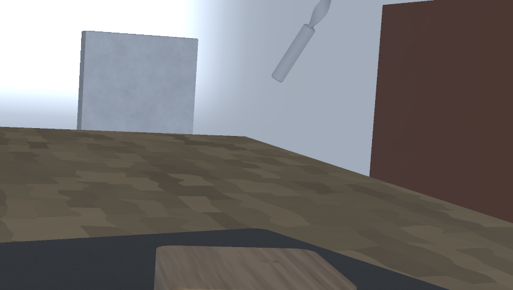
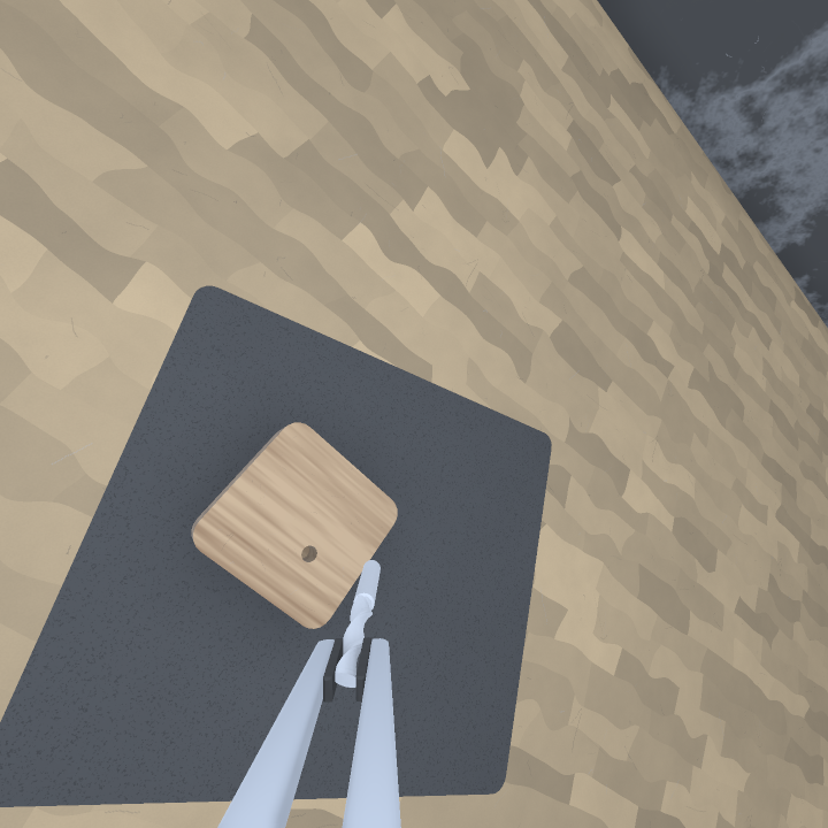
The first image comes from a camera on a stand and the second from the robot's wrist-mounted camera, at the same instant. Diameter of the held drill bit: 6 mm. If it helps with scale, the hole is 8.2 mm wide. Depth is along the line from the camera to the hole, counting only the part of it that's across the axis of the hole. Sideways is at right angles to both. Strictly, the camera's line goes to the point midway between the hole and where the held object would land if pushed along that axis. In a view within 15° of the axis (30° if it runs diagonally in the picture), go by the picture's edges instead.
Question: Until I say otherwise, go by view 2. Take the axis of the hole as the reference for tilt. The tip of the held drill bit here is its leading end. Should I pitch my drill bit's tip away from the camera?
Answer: No.
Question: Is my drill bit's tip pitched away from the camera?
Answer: Yes.
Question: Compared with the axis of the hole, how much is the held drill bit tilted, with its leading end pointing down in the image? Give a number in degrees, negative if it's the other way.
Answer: -21.5
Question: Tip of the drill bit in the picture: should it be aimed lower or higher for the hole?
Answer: lower
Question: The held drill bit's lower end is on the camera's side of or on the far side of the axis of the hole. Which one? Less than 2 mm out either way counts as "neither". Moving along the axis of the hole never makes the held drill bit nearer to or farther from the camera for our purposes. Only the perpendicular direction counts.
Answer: camera's side
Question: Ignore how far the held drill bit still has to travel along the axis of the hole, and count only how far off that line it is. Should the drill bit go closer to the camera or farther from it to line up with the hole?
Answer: Farther
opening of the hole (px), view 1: [269, 261]
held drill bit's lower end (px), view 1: [276, 79]
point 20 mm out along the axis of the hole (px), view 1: [272, 218]
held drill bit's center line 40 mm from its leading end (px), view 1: [325, 3]
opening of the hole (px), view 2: [309, 553]
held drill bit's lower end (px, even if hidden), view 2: [372, 567]
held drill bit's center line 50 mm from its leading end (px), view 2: [353, 647]
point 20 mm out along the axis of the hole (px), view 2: [320, 559]
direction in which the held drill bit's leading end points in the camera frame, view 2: [-0.01, -0.01, 1.00]
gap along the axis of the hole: 83.7 mm
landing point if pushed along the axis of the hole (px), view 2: [308, 543]
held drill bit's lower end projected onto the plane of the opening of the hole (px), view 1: [263, 262]
